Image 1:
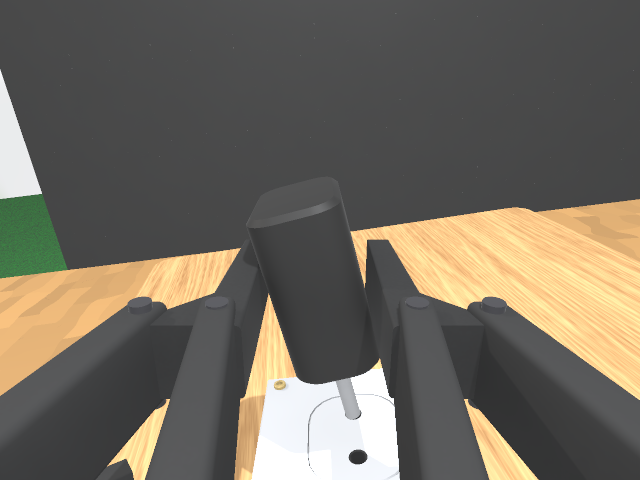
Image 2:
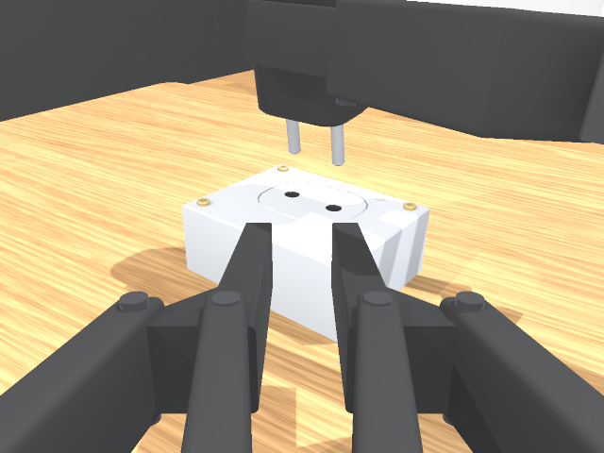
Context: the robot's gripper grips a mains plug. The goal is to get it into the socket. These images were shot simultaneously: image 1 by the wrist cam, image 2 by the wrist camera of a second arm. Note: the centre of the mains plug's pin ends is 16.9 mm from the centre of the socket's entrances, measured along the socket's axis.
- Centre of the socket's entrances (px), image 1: (355, 433)
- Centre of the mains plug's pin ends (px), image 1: (351, 393)
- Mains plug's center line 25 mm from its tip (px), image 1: (331, 326)
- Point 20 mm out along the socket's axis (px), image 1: (349, 383)
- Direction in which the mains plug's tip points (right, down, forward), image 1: [0.26, 0.91, 0.33]
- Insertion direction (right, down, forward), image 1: [0.12, 0.93, 0.34]
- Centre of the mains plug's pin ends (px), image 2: (316, 157)
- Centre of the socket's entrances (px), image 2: (312, 201)
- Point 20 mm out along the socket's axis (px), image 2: (314, 148)
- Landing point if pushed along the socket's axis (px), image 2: (314, 201)
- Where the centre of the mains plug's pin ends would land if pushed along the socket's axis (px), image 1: (356, 436)
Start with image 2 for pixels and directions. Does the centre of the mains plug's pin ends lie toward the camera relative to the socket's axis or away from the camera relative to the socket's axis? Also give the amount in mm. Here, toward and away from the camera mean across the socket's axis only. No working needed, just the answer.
Toward, 0.5 mm
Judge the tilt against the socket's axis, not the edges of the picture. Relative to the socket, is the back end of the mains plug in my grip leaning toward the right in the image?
No
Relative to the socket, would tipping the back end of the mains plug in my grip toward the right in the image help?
Yes
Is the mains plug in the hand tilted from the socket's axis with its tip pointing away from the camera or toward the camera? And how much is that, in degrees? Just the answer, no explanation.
Away, 6 degrees
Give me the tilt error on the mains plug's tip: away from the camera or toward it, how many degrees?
Away from the camera, 6°
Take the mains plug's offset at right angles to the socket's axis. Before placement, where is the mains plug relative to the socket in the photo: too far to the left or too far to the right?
It's too far to the right.
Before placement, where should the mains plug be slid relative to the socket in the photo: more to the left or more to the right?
It should be slid more to the left.
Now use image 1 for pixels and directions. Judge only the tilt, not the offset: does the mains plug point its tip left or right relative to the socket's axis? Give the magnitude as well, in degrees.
Right, 8 degrees
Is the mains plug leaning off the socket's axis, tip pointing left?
No
